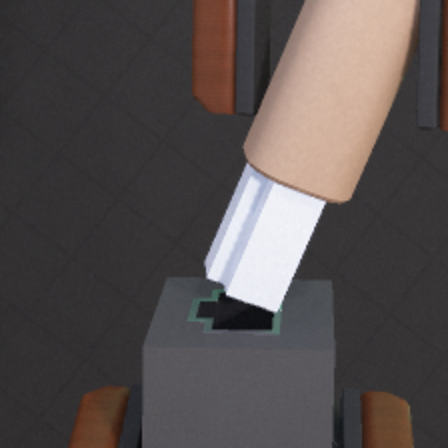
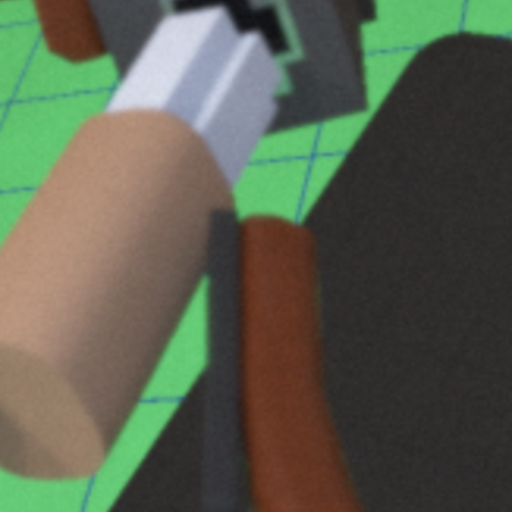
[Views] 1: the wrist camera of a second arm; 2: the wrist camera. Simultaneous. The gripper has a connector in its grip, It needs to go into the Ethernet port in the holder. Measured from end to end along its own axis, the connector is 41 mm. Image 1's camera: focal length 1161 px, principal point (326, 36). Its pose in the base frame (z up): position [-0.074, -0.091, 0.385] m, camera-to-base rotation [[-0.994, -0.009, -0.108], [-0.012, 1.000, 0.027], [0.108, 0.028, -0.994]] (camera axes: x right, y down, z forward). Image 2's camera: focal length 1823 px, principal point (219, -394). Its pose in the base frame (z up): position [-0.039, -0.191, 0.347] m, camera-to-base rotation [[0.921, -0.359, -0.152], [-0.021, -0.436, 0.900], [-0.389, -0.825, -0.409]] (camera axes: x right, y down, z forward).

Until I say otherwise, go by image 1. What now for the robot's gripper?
Tilt the connector's tail end 22° to the left, pivoting on its tip. Turn it 9° clockwise, as seen from its tail end. Then guide it straight in.
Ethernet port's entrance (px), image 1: (244, 310)
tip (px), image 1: (246, 285)
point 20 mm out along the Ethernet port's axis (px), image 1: (247, 152)
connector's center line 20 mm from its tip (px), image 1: (310, 138)
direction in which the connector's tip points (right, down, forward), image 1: [-0.40, 0.91, 0.11]
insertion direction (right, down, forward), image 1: [-0.02, 0.99, 0.15]
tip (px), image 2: (222, 61)
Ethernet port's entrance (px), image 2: (225, 42)
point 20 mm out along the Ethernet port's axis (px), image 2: (220, 173)
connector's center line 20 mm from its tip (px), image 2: (134, 211)
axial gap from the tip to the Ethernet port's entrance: 3 mm
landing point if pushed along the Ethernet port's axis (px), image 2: (223, 41)
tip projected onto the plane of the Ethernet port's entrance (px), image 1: (246, 311)
